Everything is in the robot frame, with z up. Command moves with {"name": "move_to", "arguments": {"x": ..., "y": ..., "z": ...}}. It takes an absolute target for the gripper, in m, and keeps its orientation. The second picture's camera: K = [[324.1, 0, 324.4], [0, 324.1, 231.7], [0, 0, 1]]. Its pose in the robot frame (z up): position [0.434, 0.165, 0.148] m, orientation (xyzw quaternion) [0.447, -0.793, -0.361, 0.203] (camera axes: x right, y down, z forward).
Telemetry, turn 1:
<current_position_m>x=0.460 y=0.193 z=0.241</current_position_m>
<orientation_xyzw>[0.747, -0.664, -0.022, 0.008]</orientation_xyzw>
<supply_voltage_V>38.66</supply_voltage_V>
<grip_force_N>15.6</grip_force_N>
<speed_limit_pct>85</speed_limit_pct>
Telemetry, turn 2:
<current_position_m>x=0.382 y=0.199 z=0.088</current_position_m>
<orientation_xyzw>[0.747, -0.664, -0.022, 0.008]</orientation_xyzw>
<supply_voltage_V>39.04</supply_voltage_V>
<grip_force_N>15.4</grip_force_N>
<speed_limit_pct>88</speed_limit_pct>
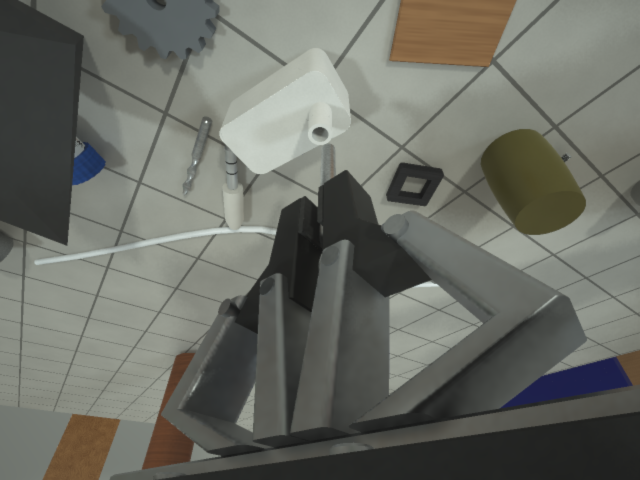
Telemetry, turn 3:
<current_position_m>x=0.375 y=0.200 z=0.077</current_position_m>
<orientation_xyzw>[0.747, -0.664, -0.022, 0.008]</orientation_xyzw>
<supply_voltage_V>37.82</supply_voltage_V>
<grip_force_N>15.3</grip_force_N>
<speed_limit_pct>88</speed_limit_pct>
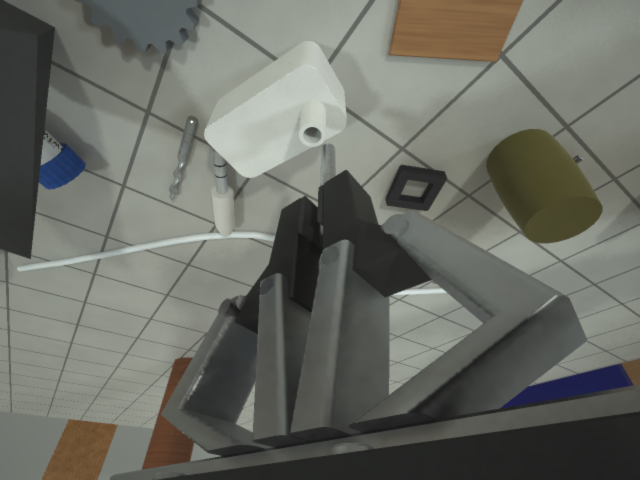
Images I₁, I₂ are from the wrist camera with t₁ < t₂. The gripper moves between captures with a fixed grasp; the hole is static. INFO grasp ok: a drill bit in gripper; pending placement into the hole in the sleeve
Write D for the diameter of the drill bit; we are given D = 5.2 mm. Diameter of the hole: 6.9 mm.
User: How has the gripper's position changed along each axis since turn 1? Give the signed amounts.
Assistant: x=-0.085 y=0.007 z=-0.164
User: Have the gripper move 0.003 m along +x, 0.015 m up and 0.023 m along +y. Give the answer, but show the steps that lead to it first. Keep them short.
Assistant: Now at x=0.375 y=0.200 z=0.077
Move by x=0.003 y=0.023 z=0.015
x: 0.375 + 0.003 = 0.378
y: 0.200 + 0.023 = 0.223
z: 0.077 + 0.015 = 0.092
=> {"name": "move_to", "arguments": {"x": 0.378, "y": 0.223, "z": 0.092}}
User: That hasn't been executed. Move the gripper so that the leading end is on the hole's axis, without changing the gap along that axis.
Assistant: {"name": "move_to", "arguments": {"x": 0.382, "y": 0.203, "z": 0.077}}
